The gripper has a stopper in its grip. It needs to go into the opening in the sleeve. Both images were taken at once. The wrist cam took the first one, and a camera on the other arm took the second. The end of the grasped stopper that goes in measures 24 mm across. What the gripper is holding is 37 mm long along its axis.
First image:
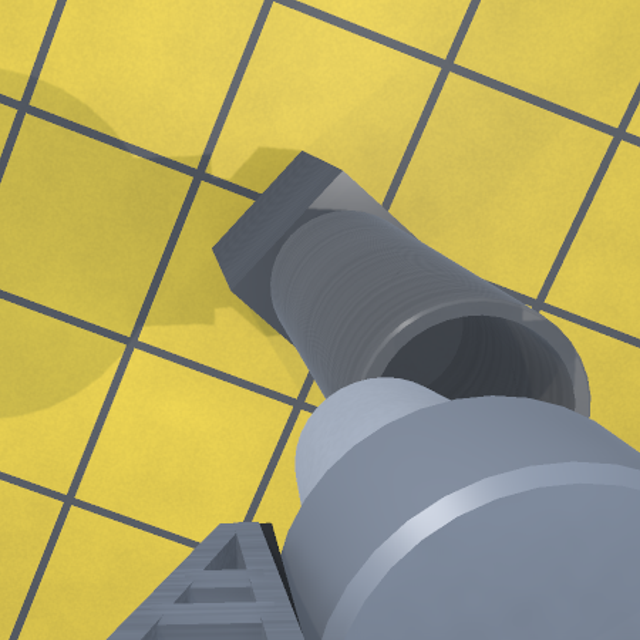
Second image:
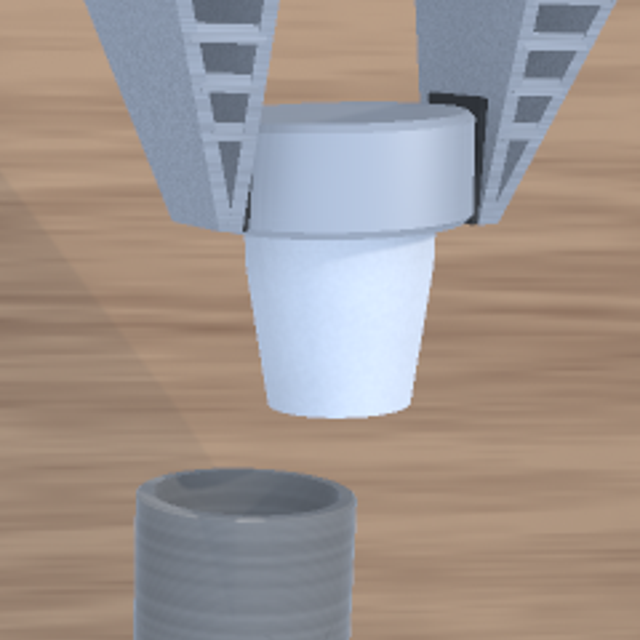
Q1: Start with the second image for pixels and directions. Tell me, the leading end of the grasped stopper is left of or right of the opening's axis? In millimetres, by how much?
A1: 12 mm right
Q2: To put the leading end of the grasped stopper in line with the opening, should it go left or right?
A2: left
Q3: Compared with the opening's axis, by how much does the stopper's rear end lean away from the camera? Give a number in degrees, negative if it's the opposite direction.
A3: -1
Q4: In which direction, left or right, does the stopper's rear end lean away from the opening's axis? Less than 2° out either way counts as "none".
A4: left
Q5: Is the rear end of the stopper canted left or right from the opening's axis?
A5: left
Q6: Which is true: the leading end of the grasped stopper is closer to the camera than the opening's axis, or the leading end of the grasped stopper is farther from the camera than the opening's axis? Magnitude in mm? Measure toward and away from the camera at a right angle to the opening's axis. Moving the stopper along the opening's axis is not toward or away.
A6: 8 mm farther
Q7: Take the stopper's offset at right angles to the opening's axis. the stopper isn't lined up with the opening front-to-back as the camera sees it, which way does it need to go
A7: forward, toward the camera
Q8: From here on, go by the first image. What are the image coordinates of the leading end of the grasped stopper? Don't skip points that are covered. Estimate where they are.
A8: [379, 459]
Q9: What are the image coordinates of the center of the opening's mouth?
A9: [473, 413]
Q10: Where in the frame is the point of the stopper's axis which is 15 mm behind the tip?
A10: [433, 531]
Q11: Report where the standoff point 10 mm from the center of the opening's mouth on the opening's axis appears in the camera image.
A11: [508, 449]
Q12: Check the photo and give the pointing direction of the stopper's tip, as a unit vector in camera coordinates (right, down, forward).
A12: [-0.05, -0.17, 0.98]
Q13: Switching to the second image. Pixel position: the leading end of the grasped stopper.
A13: [339, 402]
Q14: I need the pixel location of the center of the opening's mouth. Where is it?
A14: [246, 492]
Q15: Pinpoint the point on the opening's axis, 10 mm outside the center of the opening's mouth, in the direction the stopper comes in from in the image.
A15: [248, 416]
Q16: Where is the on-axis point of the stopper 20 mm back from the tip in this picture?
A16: [339, 248]
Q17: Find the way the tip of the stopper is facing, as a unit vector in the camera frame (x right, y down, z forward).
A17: [0.03, 0.94, 0.34]
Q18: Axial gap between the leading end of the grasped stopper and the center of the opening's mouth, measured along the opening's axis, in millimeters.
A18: 11 mm
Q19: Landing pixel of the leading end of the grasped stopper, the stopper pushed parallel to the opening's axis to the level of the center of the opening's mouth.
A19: [335, 481]
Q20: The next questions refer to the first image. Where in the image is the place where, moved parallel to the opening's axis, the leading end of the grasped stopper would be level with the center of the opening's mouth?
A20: [355, 420]
